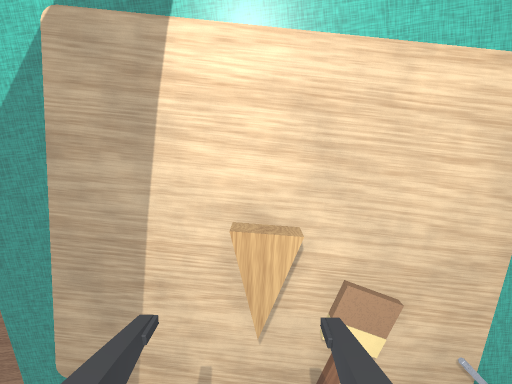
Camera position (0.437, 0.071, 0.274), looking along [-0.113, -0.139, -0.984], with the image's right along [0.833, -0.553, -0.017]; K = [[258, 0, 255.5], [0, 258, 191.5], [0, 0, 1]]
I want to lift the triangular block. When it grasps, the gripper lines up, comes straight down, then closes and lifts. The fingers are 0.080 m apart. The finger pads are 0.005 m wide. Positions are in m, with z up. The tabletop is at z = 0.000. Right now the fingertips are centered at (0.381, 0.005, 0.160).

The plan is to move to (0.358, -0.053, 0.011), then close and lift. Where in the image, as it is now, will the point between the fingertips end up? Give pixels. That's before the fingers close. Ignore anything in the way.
(263, 280)

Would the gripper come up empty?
No

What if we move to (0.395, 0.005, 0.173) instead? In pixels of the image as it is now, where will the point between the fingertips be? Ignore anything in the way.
(263, 323)
